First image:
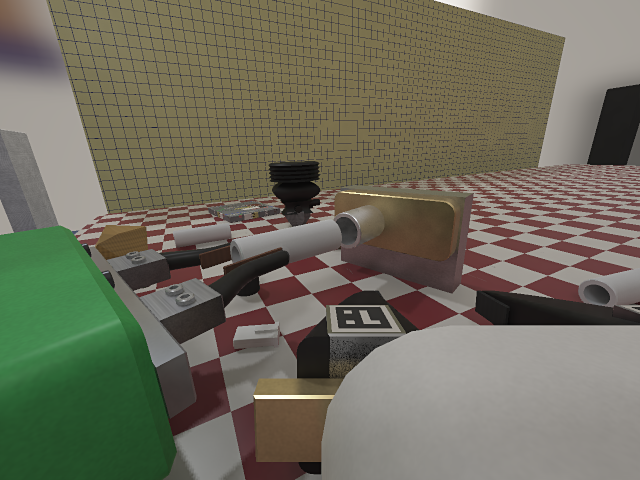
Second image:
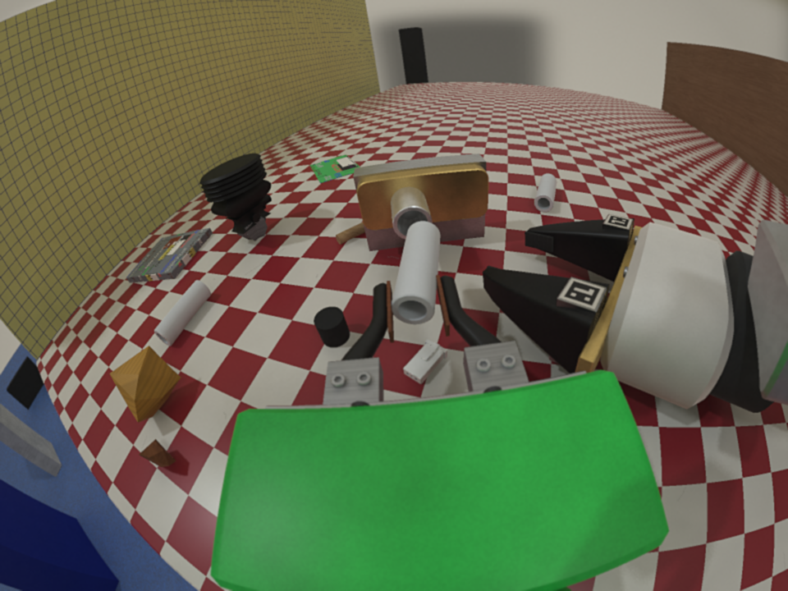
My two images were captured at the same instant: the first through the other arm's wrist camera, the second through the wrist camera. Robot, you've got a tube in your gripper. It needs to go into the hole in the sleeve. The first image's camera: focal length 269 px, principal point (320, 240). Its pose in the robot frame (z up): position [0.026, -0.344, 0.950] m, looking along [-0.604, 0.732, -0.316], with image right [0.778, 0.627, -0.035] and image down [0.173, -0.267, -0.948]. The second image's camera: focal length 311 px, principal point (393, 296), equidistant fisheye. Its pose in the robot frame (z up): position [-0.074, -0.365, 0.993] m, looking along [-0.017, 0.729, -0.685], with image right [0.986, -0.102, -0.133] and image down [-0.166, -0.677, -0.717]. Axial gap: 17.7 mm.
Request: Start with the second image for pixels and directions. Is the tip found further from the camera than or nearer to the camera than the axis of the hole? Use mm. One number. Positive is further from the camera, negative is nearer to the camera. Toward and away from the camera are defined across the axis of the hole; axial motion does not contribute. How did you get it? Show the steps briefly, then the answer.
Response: The second image: tip at (423, 235), hole at (412, 224)
The first image: tip at (331, 234), hole at (345, 231)
Let g be the gap along the axis, d the offset away from the second image's camera, and s the offset to the right in the second image
s ≈ 4.4 mm
In the second image it looks 6.7 mm out along the axis: 0.51 g + 0.86 d - 0.02 s = 6.7
In the first image it looks -0.8 mm across the axis (down is positive): 0.93 d + 0.36 s = -0.8
Solving: g = 17.6 mm, d = -2.6 mm
Answer: -2.6
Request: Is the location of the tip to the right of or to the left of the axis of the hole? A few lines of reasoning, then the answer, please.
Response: Tip at (423, 235), hole at (412, 224)
Gap along the axis ≈ 17.7 mm
Pushed straight in, it lands at (419, 218)
Its miss has a component of 8.0 px to the right
Scale that way ≈ 1.81 px/mm
Offset = 8.0 / 1.81 = 4.4 mm
Answer: right
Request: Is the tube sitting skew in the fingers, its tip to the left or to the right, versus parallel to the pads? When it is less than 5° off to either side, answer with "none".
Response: right
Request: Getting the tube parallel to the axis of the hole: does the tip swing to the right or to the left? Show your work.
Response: Tip at (423, 235)
50 mm back along its center line: (413, 307)
If it were straight, that would be at (439, 306)
The difference has a component of 26.3 px to the left
At about 2.63 px/mm, that's 26.3 / 2.63 = 10.0 mm
Its tail end leans asin(10.0 / 50) = 12° that way, so its tip points to the right
Answer: left
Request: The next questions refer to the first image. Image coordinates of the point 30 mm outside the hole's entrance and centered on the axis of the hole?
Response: (310, 244)
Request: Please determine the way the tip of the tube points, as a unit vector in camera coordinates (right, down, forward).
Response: [0.80, -0.21, 0.56]
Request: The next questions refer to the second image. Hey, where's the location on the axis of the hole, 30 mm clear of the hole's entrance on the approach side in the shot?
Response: (418, 255)
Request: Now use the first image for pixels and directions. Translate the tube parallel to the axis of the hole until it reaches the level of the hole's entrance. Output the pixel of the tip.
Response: (351, 227)
